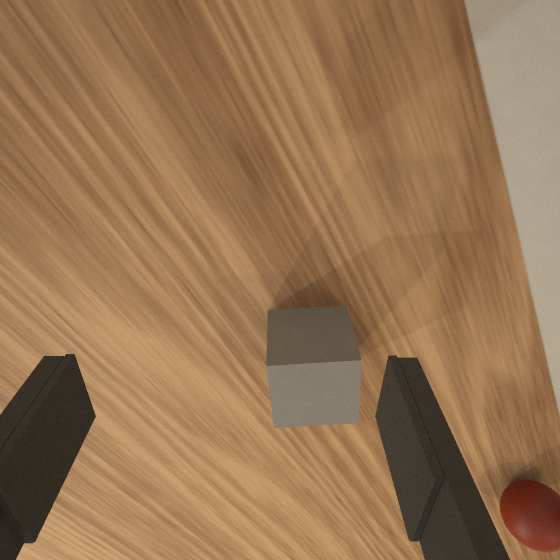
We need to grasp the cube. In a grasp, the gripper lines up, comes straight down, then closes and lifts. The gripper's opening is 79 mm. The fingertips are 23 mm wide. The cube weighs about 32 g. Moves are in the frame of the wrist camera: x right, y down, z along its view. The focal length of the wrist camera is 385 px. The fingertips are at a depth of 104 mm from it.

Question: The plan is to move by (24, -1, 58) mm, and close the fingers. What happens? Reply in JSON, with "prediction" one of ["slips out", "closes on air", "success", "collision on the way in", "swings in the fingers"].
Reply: {"prediction": "success"}
